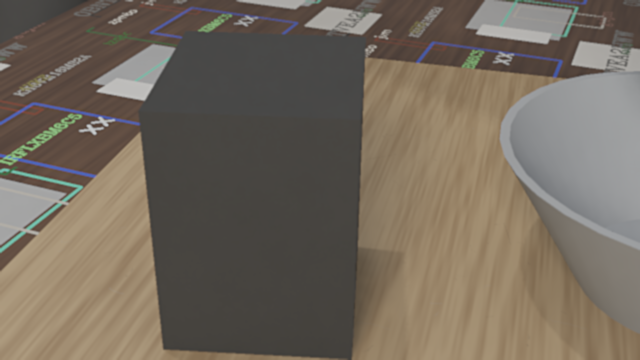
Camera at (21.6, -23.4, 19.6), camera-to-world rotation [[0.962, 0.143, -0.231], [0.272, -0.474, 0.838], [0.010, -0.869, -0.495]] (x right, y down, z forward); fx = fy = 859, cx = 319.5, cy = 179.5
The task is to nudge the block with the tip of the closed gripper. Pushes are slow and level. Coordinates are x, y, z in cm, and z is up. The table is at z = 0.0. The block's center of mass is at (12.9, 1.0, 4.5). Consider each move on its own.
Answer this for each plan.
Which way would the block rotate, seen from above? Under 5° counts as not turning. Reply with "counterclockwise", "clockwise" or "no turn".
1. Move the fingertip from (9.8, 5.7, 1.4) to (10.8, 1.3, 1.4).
counterclockwise
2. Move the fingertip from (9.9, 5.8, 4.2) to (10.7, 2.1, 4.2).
counterclockwise
